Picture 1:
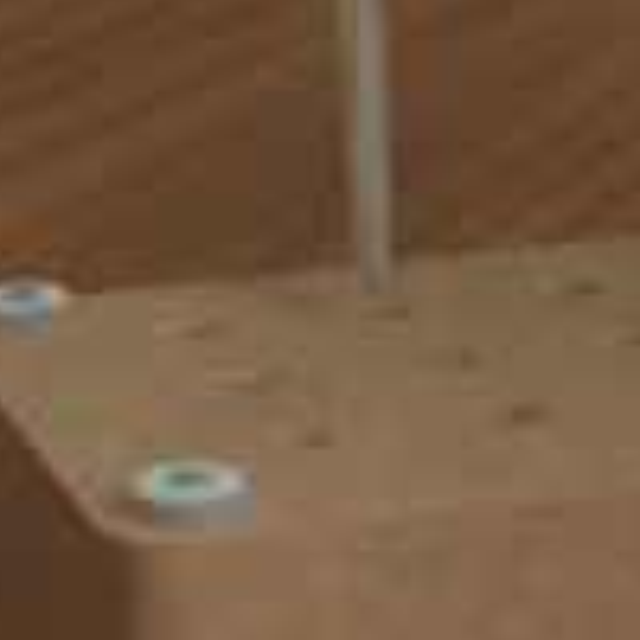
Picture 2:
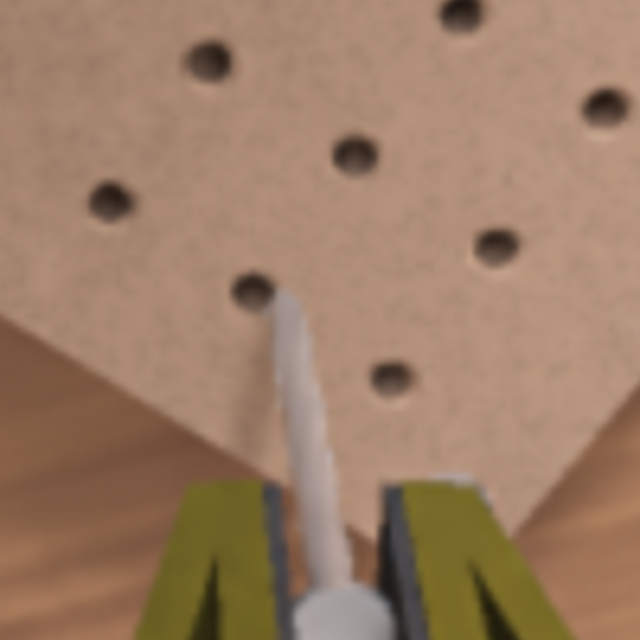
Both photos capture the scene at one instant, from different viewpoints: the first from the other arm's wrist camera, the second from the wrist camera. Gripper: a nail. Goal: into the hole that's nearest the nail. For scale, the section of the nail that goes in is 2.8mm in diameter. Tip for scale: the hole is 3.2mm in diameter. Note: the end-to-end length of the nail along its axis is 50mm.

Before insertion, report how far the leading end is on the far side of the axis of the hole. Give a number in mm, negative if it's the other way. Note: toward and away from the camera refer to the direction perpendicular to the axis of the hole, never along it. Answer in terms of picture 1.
-2
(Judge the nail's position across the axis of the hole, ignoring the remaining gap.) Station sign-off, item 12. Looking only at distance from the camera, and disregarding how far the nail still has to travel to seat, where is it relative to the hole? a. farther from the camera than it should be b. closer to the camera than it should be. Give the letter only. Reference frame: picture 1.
b
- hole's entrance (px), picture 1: (382, 308)
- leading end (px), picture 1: (375, 300)
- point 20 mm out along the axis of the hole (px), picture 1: (367, 13)
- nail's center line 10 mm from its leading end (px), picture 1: (367, 151)
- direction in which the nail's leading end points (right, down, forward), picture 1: [0.06, 0.99, 0.10]
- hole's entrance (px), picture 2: (253, 296)
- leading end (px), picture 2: (281, 289)
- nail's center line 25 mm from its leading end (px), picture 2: (306, 438)
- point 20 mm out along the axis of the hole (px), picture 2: (269, 412)
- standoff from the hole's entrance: 1 mm
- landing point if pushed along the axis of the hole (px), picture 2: (280, 283)
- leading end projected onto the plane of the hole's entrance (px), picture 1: (376, 317)
